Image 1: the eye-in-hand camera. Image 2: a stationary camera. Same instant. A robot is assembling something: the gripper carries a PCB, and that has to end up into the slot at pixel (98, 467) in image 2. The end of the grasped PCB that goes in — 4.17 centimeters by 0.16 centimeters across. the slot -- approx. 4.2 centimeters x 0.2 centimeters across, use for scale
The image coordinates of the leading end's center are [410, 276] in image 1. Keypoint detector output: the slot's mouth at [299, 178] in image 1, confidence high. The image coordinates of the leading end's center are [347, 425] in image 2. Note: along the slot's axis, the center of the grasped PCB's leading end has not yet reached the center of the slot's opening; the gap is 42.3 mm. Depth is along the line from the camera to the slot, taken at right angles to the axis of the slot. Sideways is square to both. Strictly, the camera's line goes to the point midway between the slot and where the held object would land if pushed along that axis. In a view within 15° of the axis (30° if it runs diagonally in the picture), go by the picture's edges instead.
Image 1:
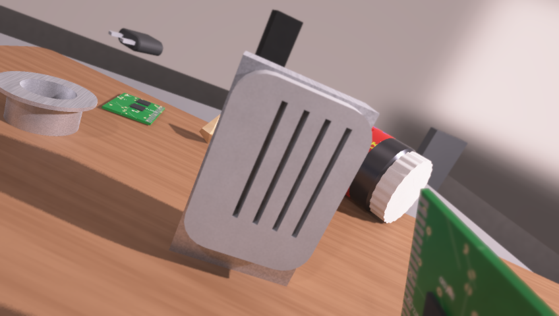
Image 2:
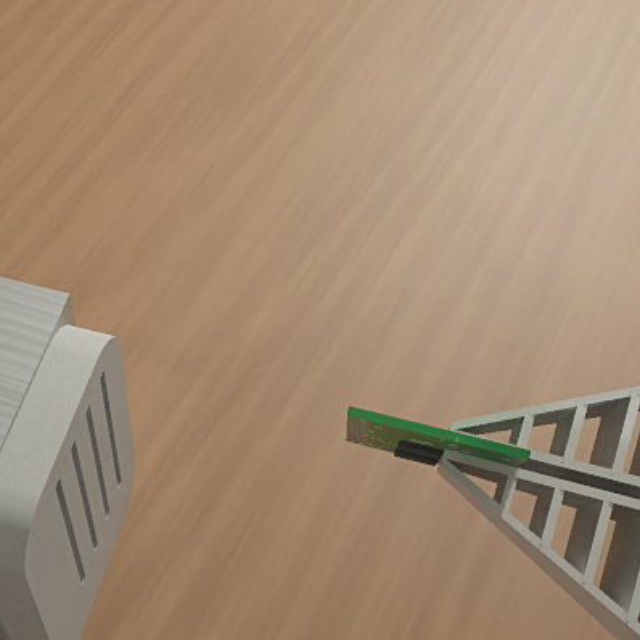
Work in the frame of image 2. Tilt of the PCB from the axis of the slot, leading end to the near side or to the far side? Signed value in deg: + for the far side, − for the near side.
0
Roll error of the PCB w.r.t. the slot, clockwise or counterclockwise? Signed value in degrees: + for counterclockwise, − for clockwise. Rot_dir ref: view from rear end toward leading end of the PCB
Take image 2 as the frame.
24
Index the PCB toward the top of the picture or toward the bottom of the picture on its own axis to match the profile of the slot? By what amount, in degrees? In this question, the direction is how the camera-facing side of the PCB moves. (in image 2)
24 deg up
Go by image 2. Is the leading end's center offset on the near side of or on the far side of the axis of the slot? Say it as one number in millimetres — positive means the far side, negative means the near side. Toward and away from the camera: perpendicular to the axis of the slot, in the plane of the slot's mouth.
5.2
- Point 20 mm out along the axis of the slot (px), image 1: [307, 210]
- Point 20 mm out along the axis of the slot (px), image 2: [203, 494]
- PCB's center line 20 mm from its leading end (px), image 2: [453, 451]
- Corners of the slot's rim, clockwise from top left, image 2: [89, 404], [109, 512], [106, 520], [85, 413]
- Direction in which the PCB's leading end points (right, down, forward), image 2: [-0.97, -0.24, 0.11]
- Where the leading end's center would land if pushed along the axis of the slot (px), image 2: [130, 371]
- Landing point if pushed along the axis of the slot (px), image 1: [357, 187]
